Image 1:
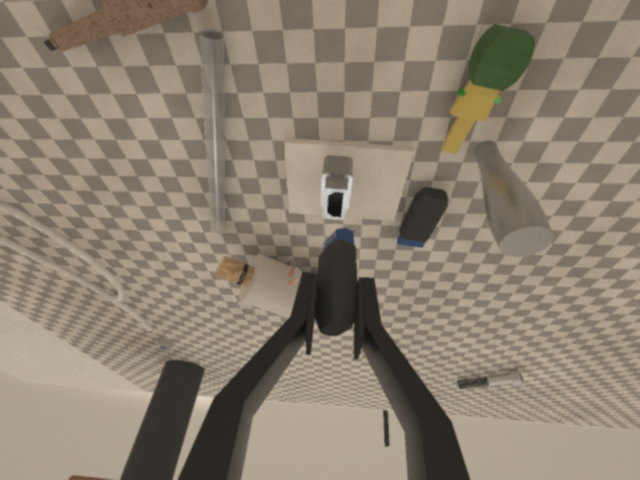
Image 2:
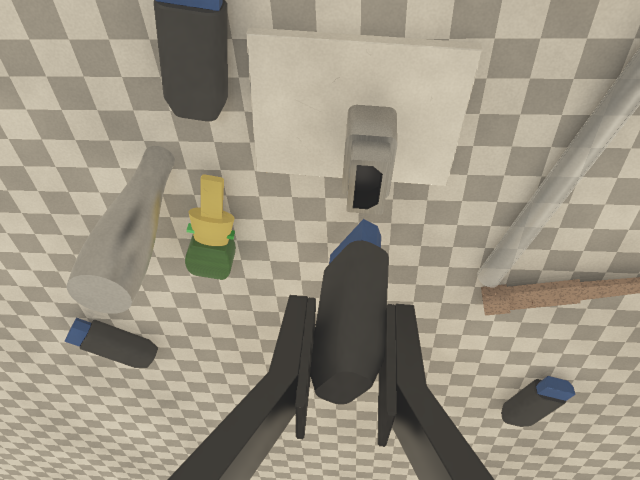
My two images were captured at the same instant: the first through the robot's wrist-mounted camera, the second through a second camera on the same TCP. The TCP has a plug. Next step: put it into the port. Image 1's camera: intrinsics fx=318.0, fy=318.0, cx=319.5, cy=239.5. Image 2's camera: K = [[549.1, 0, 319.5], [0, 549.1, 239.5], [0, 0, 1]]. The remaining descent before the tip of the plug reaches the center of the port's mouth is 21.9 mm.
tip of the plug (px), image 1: [337, 238]
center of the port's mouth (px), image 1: [334, 204]
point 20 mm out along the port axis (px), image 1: [332, 234]
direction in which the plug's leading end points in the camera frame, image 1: [0.05, -0.78, 0.62]
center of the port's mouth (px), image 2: [367, 188]
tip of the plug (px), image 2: [357, 242]
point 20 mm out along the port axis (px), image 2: [365, 237]
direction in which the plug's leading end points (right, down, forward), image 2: [0.12, -0.71, 0.69]
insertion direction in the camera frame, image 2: [0.08, -0.74, 0.67]
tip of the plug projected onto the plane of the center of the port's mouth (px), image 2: [360, 187]
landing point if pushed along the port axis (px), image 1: [339, 205]
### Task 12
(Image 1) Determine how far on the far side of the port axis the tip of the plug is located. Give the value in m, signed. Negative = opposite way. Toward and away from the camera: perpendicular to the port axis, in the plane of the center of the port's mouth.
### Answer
0.0001
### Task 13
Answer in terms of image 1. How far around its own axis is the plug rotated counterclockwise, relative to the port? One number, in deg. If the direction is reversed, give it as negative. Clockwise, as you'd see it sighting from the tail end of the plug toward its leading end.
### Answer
-28
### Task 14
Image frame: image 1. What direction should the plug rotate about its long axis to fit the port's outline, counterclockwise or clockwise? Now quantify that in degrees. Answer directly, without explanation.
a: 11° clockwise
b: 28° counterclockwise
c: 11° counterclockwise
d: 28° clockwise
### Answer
b
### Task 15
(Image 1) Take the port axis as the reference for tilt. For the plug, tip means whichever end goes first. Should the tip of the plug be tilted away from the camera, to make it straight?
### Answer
Yes
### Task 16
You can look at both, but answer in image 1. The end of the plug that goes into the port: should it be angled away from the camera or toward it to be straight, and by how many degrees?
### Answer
Away from the camera, 2°
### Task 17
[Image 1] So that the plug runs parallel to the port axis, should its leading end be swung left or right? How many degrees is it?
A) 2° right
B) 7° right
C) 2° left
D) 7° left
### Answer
A
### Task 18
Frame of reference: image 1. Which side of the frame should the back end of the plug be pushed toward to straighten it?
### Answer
Left
